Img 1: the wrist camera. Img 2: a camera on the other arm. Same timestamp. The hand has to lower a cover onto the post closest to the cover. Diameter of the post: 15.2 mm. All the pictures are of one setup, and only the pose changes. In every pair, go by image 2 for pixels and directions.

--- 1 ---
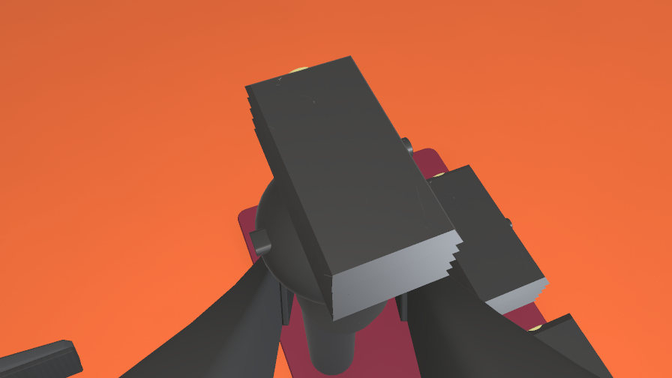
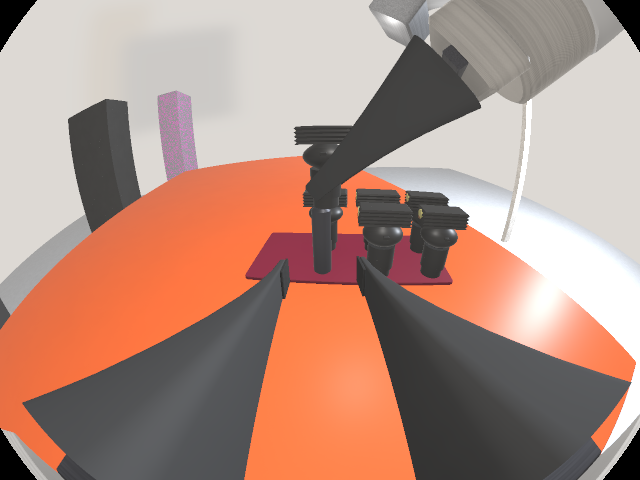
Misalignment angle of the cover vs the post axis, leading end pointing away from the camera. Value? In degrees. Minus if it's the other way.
0

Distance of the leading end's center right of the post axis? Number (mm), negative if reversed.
4
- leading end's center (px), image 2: (326, 205)

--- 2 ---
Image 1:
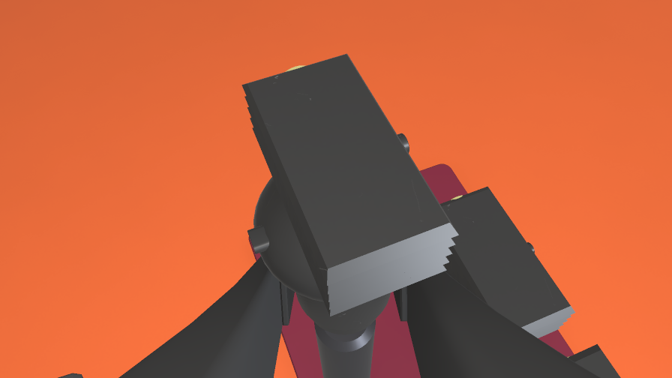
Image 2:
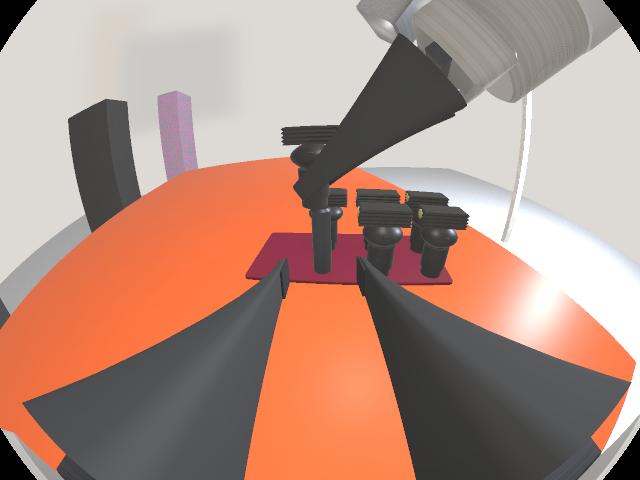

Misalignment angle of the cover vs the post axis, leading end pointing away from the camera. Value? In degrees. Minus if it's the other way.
0

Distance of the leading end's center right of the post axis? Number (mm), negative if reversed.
-5
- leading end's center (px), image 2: (314, 205)
